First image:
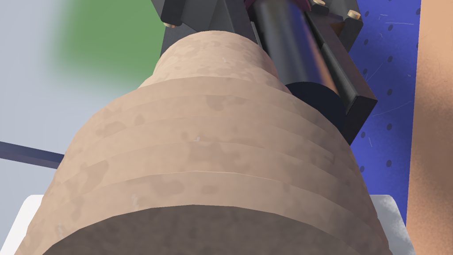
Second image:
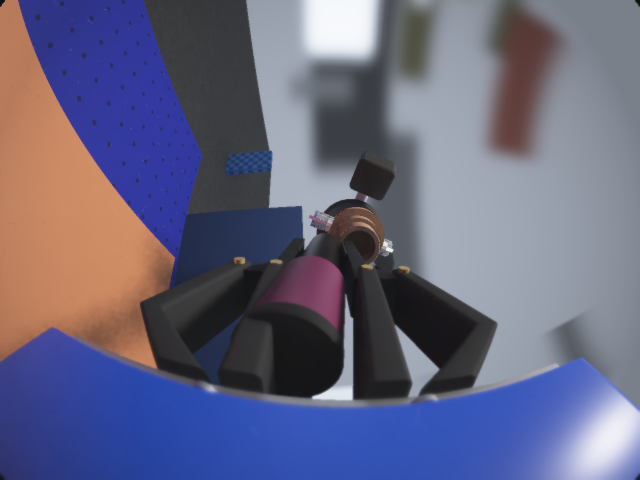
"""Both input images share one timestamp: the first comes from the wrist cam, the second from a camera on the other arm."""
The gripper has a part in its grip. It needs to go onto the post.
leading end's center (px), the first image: x=215, y=90
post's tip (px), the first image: x=299, y=121
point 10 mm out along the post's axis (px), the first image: x=306, y=146
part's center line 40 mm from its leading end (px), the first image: x=210, y=225
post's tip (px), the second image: x=325, y=249
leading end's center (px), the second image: x=358, y=246
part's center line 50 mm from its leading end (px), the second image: x=356, y=233
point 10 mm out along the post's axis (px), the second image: x=326, y=245
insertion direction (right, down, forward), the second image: [-0.11, 0.20, -0.97]
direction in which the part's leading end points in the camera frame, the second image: [-0.11, 0.20, -0.97]
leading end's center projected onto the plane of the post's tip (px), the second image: x=359, y=247
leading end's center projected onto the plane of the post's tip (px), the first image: x=215, y=86
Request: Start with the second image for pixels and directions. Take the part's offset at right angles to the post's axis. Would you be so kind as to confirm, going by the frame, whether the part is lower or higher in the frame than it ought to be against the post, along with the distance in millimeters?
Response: Higher, 1.7 mm
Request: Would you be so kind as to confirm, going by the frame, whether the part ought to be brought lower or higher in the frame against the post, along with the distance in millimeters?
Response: Lower, 1.7 mm
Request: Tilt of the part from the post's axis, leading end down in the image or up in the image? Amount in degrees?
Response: 0 degrees
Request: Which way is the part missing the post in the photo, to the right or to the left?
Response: It's missing it to the right.
